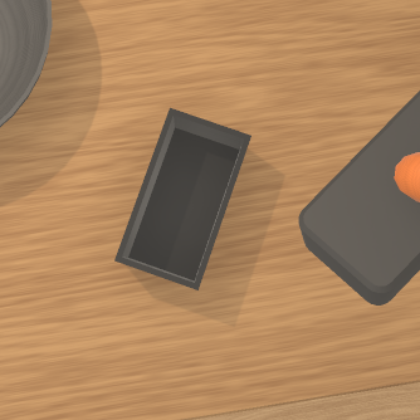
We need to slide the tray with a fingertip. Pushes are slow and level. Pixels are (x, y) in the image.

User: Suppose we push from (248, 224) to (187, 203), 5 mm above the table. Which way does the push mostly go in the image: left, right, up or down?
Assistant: left

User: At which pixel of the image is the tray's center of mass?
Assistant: (184, 201)

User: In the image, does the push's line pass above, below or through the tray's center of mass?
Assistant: Through it

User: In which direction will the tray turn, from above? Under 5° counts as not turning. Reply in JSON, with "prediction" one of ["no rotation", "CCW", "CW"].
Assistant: {"prediction": "no rotation"}
